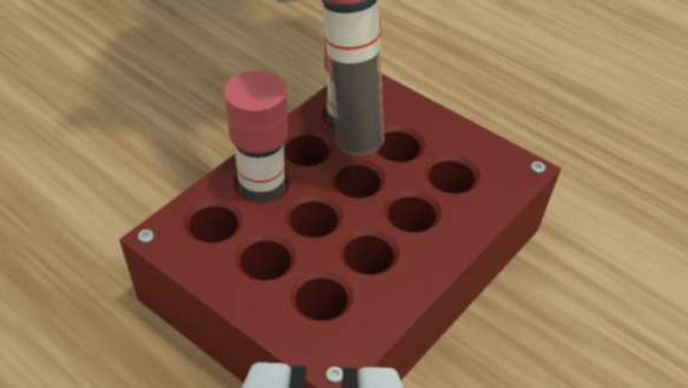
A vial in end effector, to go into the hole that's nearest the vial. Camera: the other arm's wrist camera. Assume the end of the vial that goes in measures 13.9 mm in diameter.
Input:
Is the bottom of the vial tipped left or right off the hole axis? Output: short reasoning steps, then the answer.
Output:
Bottom at (360, 143)
30 mm back along its center line: (353, 48)
If it were straight, that would be at (367, 54)
The difference has a component of 14.2 px left
At about 3.84 px/mm, that's 14.2 / 3.84 = 3.7 mm
Its top leans asin(3.7 / 30) = 7° that way, so its bottom points right
Answer: Right
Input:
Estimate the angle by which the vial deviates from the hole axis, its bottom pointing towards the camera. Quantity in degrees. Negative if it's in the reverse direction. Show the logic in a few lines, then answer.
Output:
Bottom at (360, 143)
30 mm back along its center line: (353, 48)
If it were straight, that would be at (367, 54)
The difference has a component of 6.5 px farther from the camera
At about 2.34 px/mm, that's 6.5 / 2.34 = 2.8 mm
Its top leans asin(2.8 / 30) = 5° that way, so its bottom points closer to the camera
Answer: +5
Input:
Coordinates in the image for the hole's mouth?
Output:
(357, 178)
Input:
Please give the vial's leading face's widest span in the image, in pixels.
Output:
43
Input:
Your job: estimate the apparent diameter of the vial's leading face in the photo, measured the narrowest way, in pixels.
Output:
26
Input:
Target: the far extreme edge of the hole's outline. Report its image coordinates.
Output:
(359, 161)
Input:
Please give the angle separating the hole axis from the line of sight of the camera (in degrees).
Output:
46
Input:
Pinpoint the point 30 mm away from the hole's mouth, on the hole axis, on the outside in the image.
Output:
(363, 98)
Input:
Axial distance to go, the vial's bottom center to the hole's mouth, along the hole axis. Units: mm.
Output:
13.7 mm
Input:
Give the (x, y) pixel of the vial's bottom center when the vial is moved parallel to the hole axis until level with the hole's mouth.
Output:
(357, 178)
